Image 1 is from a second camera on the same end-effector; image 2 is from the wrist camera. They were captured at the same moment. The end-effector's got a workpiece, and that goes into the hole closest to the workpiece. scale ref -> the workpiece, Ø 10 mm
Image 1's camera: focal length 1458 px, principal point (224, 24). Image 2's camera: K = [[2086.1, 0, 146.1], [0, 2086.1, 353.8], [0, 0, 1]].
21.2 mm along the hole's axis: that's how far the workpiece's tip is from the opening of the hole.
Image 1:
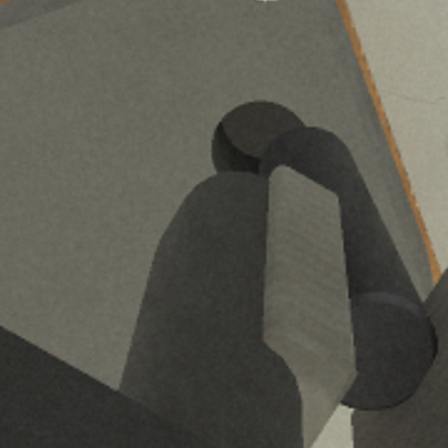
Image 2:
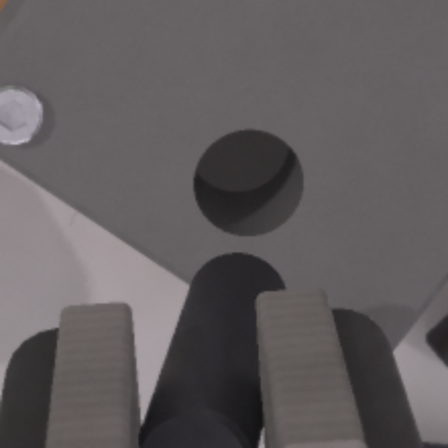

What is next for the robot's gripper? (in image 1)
Swing the workpiece's back end 7.9° to the left and 4.1° toward the top of the picture, pivoting on its leading end. Move the workpiece 5.4 mm to the left and 3.6 mm toward the bottom of the picture. Then slide it straight in.

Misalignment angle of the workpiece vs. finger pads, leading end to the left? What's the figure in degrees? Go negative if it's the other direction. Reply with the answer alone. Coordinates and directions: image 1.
+7.8

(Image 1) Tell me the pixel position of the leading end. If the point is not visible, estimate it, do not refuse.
(305, 170)

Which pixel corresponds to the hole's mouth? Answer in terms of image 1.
(261, 150)

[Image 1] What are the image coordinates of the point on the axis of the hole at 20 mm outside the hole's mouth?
(254, 200)

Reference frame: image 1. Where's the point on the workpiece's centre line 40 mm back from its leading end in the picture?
(373, 349)

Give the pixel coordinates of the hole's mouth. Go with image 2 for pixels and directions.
(248, 183)

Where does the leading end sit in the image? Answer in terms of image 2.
(238, 298)

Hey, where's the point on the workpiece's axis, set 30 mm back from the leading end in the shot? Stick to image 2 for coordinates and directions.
(207, 413)

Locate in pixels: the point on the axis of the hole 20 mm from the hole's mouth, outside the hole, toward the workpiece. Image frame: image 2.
(262, 237)

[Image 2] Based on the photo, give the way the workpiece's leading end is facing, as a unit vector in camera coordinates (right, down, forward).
[0.13, -0.36, 0.92]

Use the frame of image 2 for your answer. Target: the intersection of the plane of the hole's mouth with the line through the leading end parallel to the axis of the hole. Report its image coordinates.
(226, 236)

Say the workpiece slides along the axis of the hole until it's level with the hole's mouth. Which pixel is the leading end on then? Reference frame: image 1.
(307, 121)
